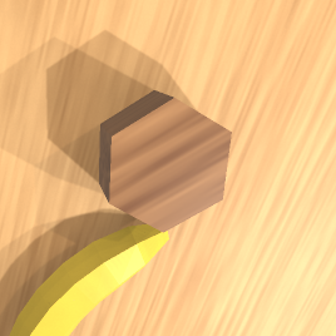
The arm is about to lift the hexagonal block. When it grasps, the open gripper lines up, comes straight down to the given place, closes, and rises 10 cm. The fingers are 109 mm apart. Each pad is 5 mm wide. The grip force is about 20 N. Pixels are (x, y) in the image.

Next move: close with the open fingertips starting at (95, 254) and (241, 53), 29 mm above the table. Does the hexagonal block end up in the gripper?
Yes
